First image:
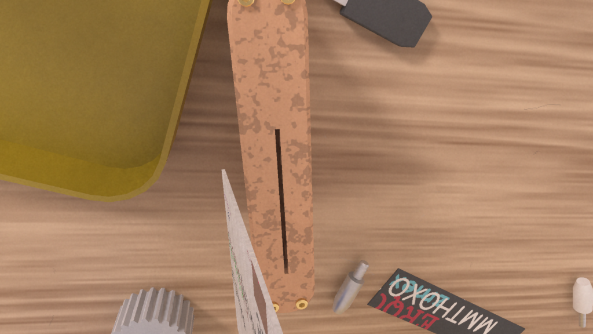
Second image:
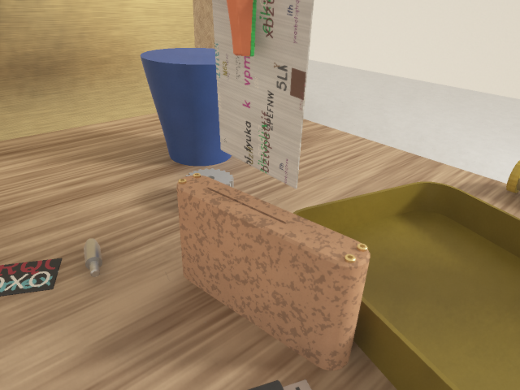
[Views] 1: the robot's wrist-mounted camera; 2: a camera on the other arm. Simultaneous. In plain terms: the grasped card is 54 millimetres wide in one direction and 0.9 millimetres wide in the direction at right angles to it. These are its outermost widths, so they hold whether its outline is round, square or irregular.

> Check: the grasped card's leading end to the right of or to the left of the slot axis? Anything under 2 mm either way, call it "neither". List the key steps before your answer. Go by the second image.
Tip at x=256, y=168, slot at x=243, y=204
Gap along the axis ≈ 12.7 mm
Pushed straight in, it lands at x=255, y=189
Its miss has a component of 12.0 px right
Scale that way ≈ 1.89 px/mm
Offset = 12.0 / 1.89 = 6.3 mm
Final answer: Right

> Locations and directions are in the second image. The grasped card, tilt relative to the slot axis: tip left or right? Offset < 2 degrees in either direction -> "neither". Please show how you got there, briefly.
Tip at x=256, y=168
50 mm back along its center line: x=257, y=76
If it were straight, that would be at x=259, y=70
The difference has a component of 2.4 px left
At about 2.16 px/mm, that's 2.4 / 2.16 = 1.1 mm
Its tail end leans asin(1.1 / 50) = 1° that way, so its tip points right
Final answer: neither

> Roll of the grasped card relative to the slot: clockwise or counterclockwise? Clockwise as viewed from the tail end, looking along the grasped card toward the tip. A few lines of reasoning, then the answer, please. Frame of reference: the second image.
Across its tip, its midline runs from x=223, y=150 to x=294, y=187
Matched to the slot, that would run from x=222, y=151 to x=295, y=187
So it's rolled about 2° clockwise
Final answer: Clockwise

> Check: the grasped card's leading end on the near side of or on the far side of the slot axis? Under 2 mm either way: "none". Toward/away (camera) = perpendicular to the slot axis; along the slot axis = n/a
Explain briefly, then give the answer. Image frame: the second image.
The second image: tip at x=256, y=168, slot at x=243, y=204
The first image: tip at x=231, y=253, slot at x=282, y=208
Let g be the gap along the axis, d the offset away from the second image's camera, and s the offset to the right in the second image
s ≈ 6.3 mm
In the second image it looks 19.2 mm out along the axis: 0.88 g + 0.48 d - 0.01 s = 19.2
In the first image it looks -17.5 mm across the axis (right is positive): -0.82 d - 0.57 s = -17.5
Solving: g = 12.6 mm, d = 17.0 mm
Final answer: Far side

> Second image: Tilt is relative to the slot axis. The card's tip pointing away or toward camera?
away

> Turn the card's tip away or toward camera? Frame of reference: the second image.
toward
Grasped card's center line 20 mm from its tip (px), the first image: x=241, y=294
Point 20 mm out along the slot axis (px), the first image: x=289, y=245
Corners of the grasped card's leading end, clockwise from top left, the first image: x=221, y=174, x=225, y=173, x=239, y=323, x=237, y=323
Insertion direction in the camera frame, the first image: [-0.13, -0.43, 0.89]
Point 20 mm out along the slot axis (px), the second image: x=243, y=168
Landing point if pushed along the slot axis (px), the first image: x=232, y=229
